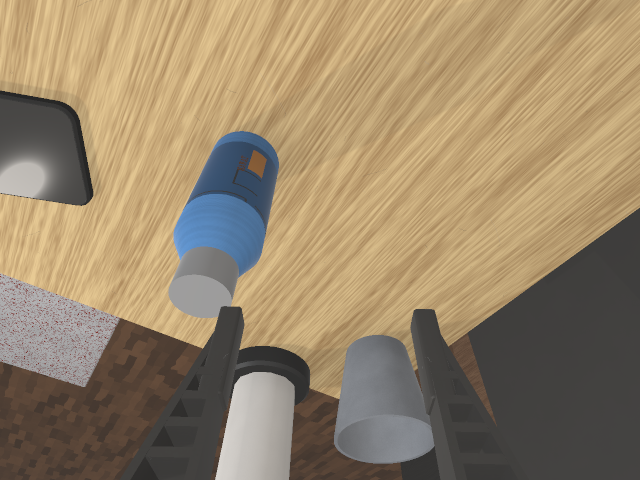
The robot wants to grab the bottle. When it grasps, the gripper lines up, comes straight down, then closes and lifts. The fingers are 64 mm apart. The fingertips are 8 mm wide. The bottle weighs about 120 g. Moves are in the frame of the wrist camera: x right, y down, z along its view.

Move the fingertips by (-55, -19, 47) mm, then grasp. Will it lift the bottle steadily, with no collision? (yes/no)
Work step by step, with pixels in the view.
Open fingertips: (149, 259) and (278, 261)
Their height above the table: 99 mm
Way in: clear.
The fingers overlap it by 25 mm from their tips.
Width at the pads: 31 mm
Once gripped, the pads press on it about 25° from head-on.
Weight: about 120 g
Center of mass: (230, 207), 1 mm horizontally from the middle of where it's gripped
The pads can hold that.
Answer: yes

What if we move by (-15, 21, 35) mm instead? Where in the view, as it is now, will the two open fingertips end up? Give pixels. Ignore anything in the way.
(225, 347) and (363, 349)

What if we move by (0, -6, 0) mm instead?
(243, 299) and (411, 302)

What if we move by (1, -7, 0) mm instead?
(246, 296) and (414, 298)

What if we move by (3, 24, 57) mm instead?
(269, 342) and (393, 344)

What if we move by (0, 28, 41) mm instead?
(259, 358) and (393, 360)

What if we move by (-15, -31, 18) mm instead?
(215, 236) and (365, 237)

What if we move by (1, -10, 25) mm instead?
(255, 282) and (400, 284)

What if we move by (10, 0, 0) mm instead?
(270, 315) and (439, 318)
